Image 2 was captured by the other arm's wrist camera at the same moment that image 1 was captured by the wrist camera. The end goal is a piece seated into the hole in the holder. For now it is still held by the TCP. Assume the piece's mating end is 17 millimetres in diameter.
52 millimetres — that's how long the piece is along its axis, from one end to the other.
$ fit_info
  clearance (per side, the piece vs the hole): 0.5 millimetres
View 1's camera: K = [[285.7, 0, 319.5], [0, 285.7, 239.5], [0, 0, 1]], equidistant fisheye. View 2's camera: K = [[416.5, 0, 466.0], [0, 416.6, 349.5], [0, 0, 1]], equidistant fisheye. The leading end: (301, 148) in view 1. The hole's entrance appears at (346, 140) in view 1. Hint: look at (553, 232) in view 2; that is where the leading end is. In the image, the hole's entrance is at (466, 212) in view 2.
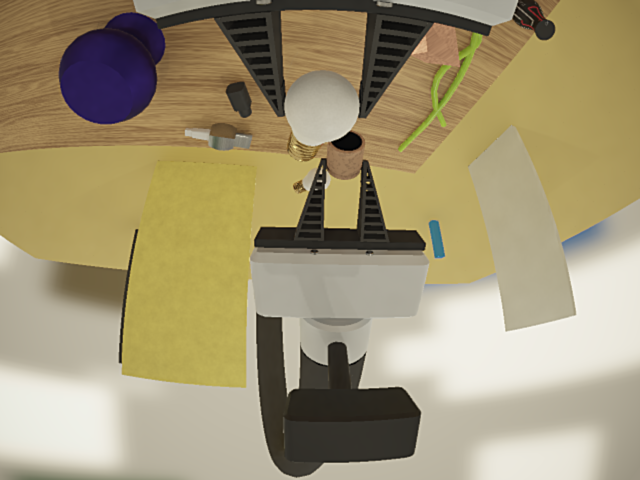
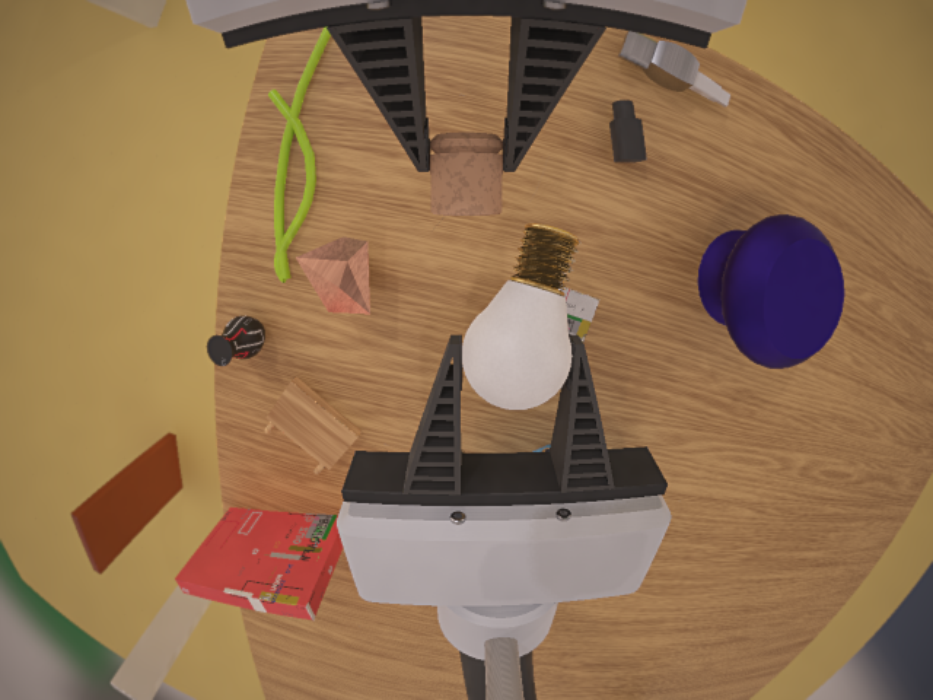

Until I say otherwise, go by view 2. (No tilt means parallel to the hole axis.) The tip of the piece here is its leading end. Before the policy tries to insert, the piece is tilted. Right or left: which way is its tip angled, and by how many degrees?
Right, 14.6 degrees
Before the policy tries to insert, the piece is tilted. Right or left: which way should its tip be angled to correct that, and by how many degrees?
Left, 14.6 degrees
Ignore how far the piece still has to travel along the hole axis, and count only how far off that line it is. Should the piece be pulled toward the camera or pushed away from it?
pushed
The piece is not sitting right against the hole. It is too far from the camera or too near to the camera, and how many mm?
Too near to the camera, by 9.6 mm.
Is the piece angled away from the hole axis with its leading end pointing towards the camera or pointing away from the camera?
away
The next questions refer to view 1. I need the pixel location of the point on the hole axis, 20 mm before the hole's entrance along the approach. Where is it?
(349, 112)
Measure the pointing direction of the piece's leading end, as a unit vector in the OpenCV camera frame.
[-0.29, 0.22, 0.93]
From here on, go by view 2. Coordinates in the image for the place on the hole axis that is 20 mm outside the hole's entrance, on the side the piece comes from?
(466, 275)
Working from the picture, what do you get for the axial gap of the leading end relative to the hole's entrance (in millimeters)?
3.9 mm
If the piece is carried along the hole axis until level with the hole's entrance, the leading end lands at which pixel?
(553, 218)
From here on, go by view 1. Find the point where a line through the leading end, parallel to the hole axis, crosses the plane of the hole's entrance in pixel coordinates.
(301, 153)
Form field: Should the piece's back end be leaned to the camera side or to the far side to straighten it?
The back end should be leaned 15.3° to the far side.
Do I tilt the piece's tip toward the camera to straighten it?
Yes.
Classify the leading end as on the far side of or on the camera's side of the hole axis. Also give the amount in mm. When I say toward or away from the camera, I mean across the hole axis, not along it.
camera's side, 12.5 mm
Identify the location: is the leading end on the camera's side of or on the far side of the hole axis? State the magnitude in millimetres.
camera's side, 12.5 mm
